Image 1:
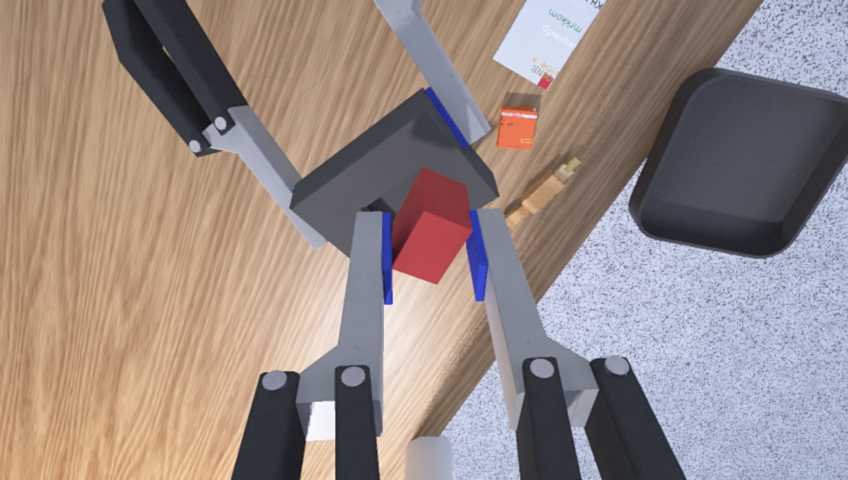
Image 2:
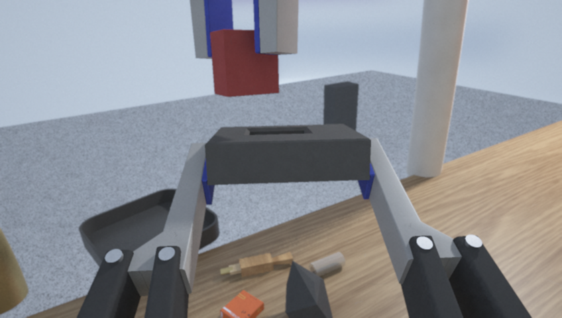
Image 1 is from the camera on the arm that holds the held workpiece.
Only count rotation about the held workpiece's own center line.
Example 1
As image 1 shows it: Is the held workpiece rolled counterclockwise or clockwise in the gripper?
Clockwise

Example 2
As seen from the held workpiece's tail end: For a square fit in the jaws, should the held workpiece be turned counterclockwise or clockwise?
Counterclockwise

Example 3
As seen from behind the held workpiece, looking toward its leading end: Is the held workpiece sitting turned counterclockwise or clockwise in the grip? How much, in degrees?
Clockwise, 25.6°

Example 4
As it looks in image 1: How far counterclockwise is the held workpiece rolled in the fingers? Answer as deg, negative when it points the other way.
-25.6
